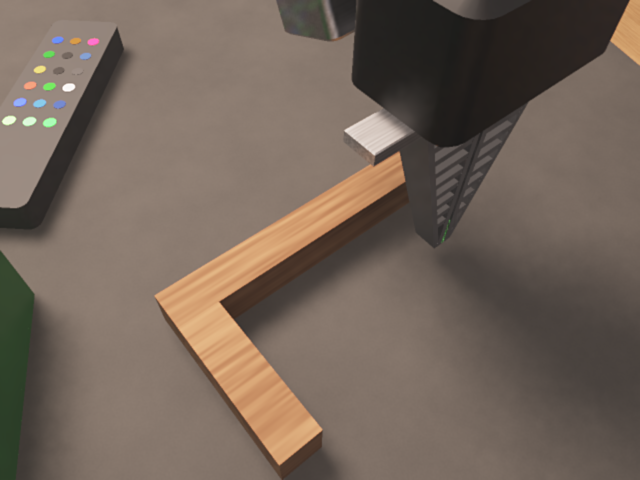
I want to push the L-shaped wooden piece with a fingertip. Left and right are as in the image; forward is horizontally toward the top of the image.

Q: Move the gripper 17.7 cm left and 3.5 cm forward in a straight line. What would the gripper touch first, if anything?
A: The L-shaped wooden piece
